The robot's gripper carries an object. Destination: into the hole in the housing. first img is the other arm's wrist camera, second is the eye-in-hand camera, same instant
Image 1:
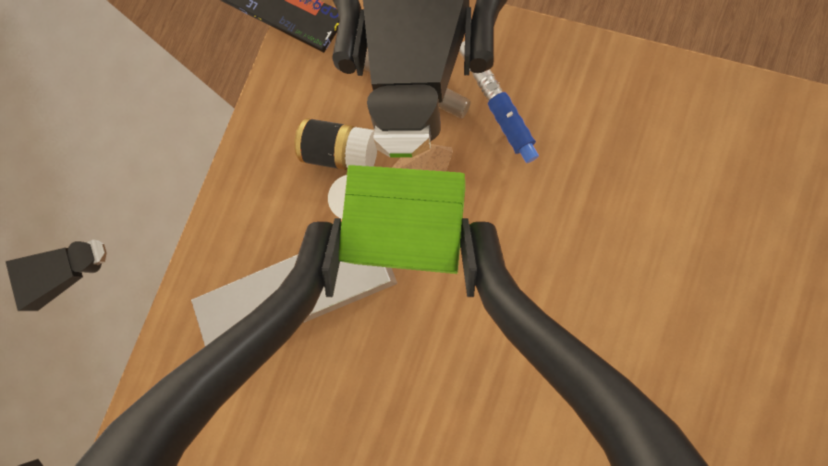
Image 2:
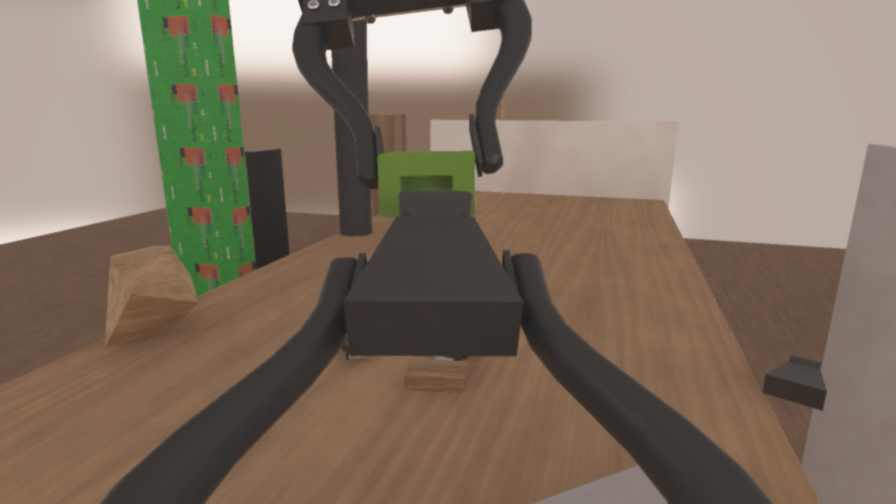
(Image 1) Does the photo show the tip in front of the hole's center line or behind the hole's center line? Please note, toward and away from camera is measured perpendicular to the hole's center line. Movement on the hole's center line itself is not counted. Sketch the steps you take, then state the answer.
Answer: Tip at (400,155), hole at (409,177)
Gap along the axis ≈ 6.2 mm
Pushed straight in, it lands at (398,177)
Its miss has a component of 1.5 px away from the viewer
Scale that way ≈ 0.78 px/mm
Offset = 1.5 / 0.78 = 1.9 mm
=> Behind

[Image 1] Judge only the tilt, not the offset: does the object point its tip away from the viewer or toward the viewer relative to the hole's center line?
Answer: Toward

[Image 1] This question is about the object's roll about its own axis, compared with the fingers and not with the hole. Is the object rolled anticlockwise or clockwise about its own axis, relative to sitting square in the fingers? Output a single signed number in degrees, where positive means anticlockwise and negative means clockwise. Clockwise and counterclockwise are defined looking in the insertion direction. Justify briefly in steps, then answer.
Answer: Across its tip, its midline runs from (389,155) to (411,155)
Square in the fingers, that would run from (389,155) to (412,155)
So it's rolled about 2° clockwise
=> -2

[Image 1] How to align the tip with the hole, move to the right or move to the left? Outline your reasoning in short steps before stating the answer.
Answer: Tip at (400,155), hole at (409,177)
Gap along the axis ≈ 6.2 mm
Pushed straight in, it lands at (398,177)
Its miss has a component of 11.0 px to the left
Scale that way ≈ 3.75 px/mm
Offset = 11.0 / 3.75 = 2.9 mm
=> Right

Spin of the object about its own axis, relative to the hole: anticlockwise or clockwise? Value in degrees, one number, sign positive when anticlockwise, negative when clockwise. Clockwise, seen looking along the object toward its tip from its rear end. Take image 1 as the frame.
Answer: -2

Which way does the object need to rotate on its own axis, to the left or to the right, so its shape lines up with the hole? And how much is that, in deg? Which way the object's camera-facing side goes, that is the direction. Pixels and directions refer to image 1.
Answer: Right, 2°

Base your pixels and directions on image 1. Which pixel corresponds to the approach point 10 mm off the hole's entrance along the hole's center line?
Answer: (413,140)

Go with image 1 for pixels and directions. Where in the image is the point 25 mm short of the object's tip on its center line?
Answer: (408,85)

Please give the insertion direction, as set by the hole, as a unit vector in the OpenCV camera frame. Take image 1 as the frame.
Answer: [-0.10, 0.99, -0.10]

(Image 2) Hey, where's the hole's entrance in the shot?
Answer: (426,185)

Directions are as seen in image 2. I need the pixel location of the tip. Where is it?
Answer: (435,192)

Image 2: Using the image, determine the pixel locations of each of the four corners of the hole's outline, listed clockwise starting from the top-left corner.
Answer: (400,176), (452,176), (452,194), (401,194)

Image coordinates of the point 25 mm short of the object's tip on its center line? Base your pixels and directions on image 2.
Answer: (435,237)

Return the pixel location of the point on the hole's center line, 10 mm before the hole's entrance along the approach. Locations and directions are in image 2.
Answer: (423,188)

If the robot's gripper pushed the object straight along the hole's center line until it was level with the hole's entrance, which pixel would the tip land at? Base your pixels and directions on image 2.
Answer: (437,190)

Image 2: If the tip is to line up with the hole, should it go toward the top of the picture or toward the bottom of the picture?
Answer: Up

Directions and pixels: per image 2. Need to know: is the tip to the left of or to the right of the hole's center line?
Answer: Right

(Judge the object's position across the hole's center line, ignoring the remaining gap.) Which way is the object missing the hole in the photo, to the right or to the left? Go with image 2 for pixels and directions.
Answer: It's missing it to the right.
